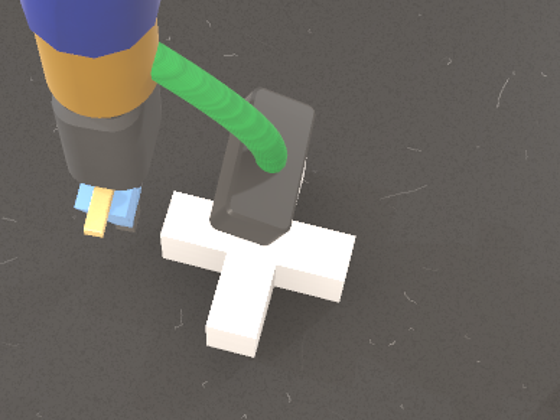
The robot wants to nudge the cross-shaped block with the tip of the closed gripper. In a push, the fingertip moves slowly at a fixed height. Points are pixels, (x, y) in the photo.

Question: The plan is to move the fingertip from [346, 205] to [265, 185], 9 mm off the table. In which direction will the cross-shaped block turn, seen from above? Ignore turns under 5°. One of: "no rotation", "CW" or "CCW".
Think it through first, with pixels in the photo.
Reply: In the photo, it goes mostly left.
The center of mass is at [257, 247]. Projected to the push's height, it's at [256, 251].
The push's line passes above the center of mass.
Pushing left, above the center of mass, turns it counterclockwise.
Answer: CCW
